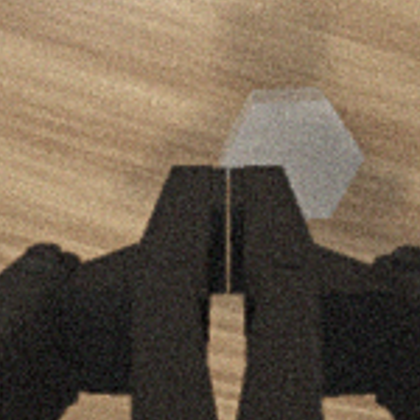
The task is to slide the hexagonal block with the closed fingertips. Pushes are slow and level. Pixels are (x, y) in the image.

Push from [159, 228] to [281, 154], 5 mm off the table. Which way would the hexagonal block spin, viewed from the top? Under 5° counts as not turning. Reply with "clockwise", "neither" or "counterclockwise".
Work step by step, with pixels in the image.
In the image, it goes mostly right.
The center of mass is at [290, 153]. Projected to the push's height, it's at [289, 149].
The push's line passes through the center of mass.
Pushing right, through the center of mass, slides it with almost no turn.
Answer: neither
